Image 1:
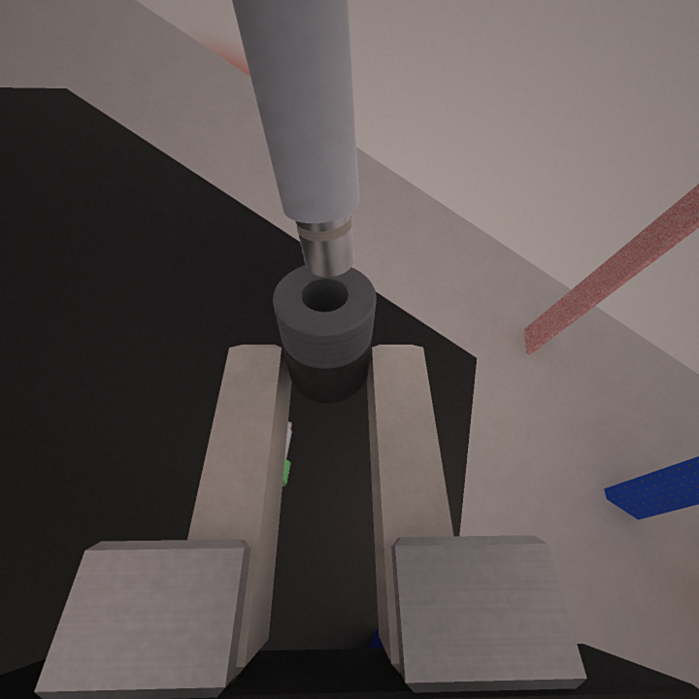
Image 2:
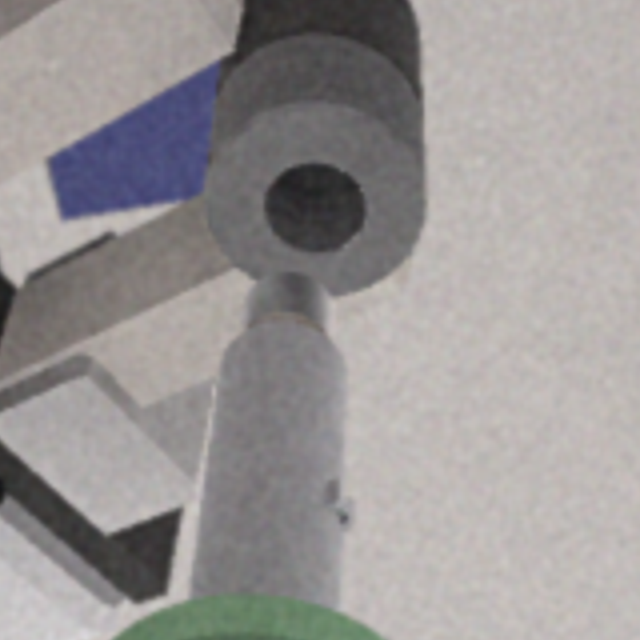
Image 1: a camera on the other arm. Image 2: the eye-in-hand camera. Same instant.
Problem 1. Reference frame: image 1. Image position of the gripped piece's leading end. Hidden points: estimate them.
(330, 262)

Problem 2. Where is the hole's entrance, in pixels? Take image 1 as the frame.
(324, 293)

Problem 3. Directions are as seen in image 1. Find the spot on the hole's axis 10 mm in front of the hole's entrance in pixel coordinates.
(322, 243)

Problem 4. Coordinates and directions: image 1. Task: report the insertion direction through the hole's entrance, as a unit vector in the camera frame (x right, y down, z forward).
[-0.02, 0.61, 0.79]

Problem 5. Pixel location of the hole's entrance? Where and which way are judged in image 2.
(315, 210)

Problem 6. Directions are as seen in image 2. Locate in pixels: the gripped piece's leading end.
(288, 311)

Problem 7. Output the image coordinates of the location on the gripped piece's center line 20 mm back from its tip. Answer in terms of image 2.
(275, 480)

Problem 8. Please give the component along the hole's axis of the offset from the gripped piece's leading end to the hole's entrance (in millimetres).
9

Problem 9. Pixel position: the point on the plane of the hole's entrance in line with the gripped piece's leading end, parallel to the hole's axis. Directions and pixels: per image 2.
(293, 237)

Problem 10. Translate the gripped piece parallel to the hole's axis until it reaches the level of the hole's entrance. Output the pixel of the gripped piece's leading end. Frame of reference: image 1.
(331, 306)

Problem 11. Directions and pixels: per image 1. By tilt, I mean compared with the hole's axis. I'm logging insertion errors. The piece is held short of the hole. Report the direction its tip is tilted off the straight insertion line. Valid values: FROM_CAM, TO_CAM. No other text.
TO_CAM

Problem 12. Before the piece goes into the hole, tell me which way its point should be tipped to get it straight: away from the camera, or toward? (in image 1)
Away

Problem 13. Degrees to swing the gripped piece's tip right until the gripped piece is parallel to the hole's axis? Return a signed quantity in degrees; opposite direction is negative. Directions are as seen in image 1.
-5

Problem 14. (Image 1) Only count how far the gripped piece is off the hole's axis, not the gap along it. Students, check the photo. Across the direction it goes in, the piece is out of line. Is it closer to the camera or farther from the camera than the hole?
Closer

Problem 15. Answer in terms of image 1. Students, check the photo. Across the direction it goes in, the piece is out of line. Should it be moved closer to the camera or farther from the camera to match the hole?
Farther

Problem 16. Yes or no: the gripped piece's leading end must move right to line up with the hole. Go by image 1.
No
